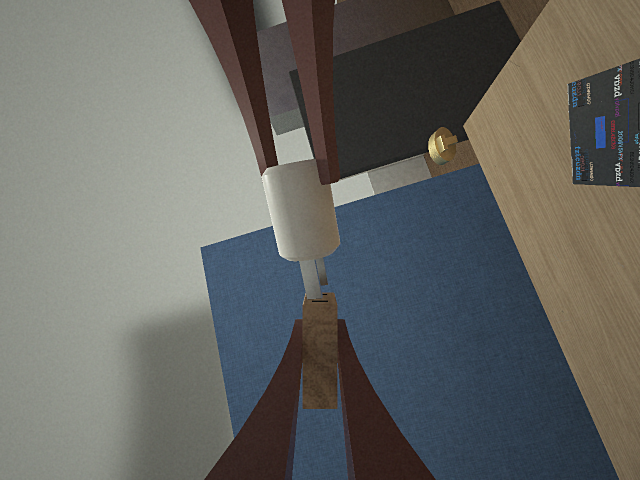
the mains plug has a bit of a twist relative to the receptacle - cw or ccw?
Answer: cw
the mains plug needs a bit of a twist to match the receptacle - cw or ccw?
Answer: ccw
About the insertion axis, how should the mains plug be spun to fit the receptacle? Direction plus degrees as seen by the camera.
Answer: CCW 14°
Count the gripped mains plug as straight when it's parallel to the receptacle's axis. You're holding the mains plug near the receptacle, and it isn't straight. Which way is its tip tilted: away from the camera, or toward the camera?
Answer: away
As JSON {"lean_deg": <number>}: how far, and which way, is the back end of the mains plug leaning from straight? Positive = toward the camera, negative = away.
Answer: {"lean_deg": 13}
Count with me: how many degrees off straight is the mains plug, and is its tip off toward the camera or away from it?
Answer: 13 degrees, away from the camera.
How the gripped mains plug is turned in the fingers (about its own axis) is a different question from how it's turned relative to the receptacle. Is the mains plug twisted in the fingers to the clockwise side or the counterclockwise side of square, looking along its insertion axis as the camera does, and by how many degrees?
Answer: the counterclockwise side, 25 degrees
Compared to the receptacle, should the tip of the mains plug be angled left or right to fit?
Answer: Left.
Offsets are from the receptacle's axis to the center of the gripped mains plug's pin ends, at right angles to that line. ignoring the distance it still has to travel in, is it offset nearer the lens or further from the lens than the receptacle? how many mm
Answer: nearer the lens, 3.1 mm
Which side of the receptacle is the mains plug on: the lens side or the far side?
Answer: the lens side
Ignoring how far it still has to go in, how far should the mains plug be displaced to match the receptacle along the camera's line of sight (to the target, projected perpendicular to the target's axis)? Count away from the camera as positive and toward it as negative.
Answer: +3.1 mm
